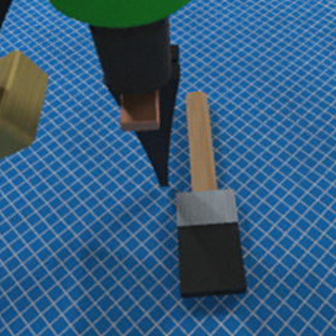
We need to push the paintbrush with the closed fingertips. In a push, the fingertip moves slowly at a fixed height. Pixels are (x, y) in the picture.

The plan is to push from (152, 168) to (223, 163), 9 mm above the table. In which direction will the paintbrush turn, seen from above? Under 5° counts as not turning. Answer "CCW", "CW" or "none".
CW
